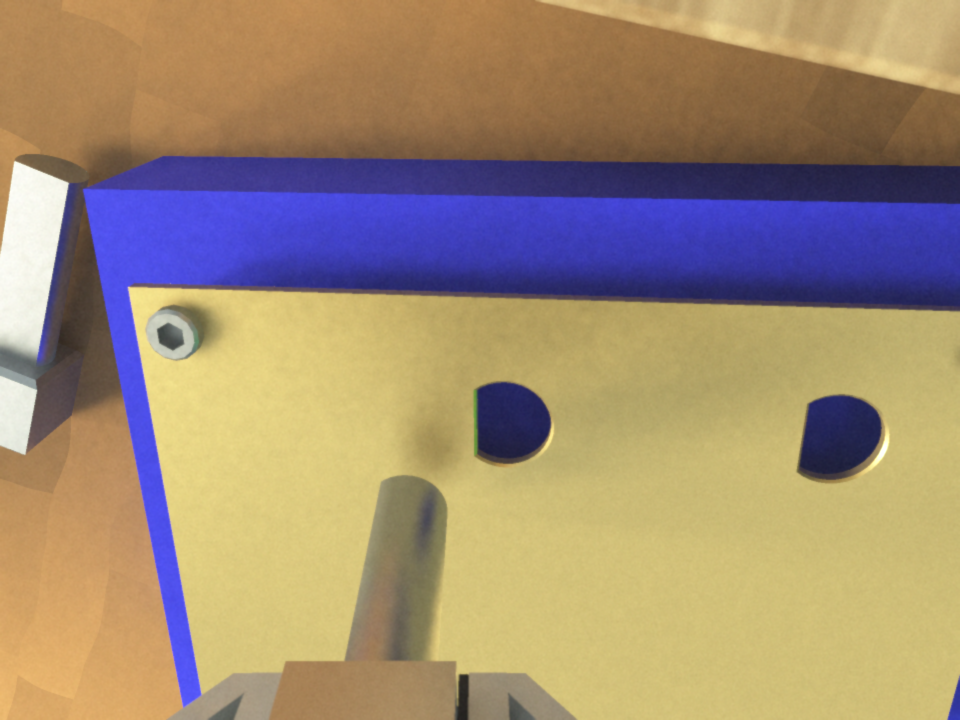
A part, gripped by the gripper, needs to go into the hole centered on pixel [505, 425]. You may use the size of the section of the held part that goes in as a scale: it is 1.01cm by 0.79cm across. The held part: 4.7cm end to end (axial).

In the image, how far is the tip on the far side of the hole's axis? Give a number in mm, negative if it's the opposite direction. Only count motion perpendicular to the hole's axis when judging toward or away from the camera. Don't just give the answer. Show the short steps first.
Tip at (406, 511), hole at (505, 425)
Gap along the axis ≈ 7.8 mm
Pushed straight in, it lands at (417, 477)
Its miss has a component of 73.2 px farther from the camera
Scale that way ≈ 6.81 px/mm
Offset = 73.2 / 6.81 = 10.7 mm
=> +10.7
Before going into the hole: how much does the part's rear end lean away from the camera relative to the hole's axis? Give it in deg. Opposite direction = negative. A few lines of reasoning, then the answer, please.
Tip at (406, 511)
30 mm back along its center line: (379, 696)
If it were straight, that would be at (343, 697)
The difference has a component of 8.5 px closer to the camera
At about 8.25 px/mm, that's 8.5 / 8.25 = 1.0 mm
Its rear end leans asin(1.0 / 30) = 2° that way, so its tip points farther from the camera
=> -2
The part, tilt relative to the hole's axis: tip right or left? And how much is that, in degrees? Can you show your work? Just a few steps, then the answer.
Tip at (406, 511)
30 mm back along its center line: (379, 696)
If it were straight, that would be at (343, 697)
The difference has a component of 34.7 px right
At about 11.15 px/mm, that's 34.7 / 11.15 = 3.1 mm
Its rear end leans asin(3.1 / 30) = 6° that way, so its tip points left
=> Left, 6 deg
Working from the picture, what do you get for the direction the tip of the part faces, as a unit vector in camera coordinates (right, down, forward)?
[0.00, -0.39, 0.92]
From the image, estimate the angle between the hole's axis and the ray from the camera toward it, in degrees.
28 deg
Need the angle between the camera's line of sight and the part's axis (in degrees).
33 deg
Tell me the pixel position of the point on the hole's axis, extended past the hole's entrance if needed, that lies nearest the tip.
(499, 456)
